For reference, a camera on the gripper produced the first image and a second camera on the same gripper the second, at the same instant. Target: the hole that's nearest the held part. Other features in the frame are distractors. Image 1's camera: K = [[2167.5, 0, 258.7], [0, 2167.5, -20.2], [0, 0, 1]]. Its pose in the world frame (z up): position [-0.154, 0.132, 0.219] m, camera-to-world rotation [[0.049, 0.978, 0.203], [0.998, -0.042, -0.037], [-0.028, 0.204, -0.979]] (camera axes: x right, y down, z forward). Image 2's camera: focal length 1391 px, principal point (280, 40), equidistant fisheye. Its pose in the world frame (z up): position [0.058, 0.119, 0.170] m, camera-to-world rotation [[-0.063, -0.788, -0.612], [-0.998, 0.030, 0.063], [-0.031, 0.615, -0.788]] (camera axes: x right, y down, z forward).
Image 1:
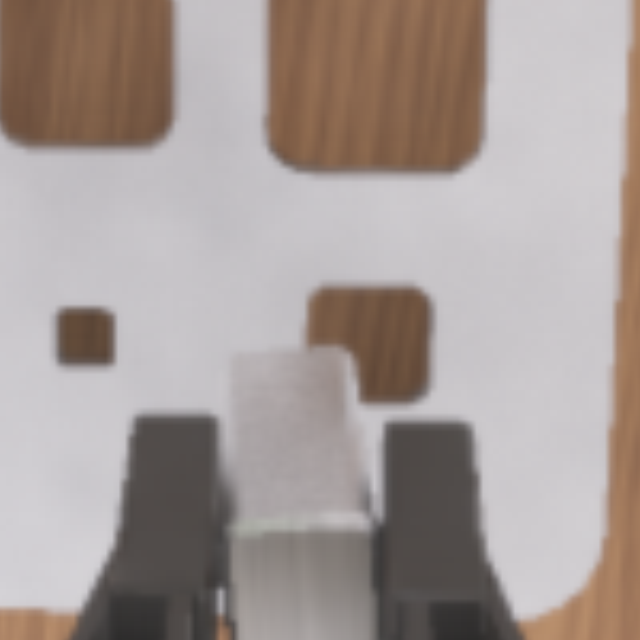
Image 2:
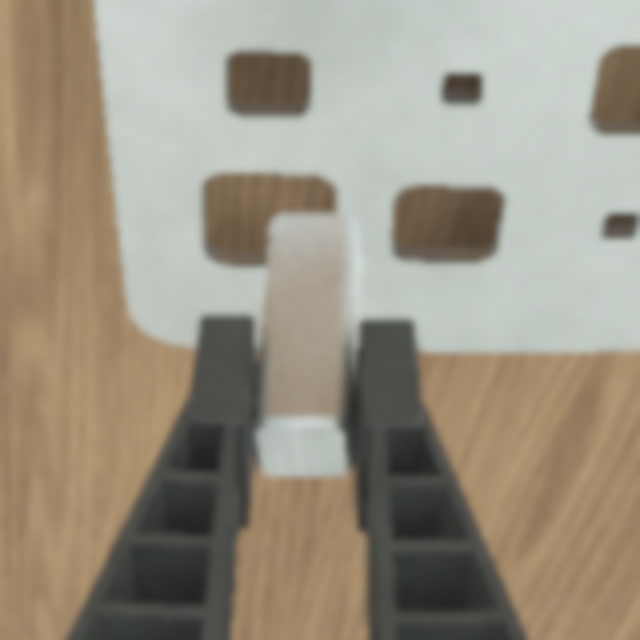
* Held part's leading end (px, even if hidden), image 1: (291, 408)
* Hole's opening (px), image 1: (369, 345)
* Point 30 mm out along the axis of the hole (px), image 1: (376, 471)
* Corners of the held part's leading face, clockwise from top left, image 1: (229, 358), (344, 349), (352, 457), (238, 466)
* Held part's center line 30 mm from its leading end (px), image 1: (301, 564)
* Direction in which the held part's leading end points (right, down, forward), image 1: [-0.01, -0.19, 0.98]
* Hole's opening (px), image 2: (268, 85)
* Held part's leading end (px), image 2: (316, 240)
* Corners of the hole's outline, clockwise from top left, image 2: (223, 49), (312, 51), (311, 118), (225, 117)
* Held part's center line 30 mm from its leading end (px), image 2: (304, 419)
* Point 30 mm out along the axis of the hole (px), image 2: (259, 230)
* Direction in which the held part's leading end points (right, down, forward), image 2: [0.07, -0.62, 0.78]
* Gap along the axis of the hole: 27 mm
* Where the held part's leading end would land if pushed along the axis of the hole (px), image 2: (319, 109)
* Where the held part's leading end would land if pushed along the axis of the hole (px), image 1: (294, 301)
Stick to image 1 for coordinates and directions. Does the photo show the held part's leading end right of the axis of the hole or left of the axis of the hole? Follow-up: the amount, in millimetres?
Left, 7 mm
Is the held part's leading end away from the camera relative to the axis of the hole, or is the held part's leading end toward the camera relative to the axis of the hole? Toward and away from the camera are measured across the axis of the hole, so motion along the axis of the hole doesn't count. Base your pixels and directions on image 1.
Toward
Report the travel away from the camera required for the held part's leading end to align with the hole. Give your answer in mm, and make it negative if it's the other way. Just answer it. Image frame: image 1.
5
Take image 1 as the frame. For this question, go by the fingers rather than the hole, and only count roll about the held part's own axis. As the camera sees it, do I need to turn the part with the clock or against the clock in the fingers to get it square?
with
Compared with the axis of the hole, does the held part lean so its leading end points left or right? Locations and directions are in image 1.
Left
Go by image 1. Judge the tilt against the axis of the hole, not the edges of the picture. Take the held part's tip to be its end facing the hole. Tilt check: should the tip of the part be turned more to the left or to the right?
right
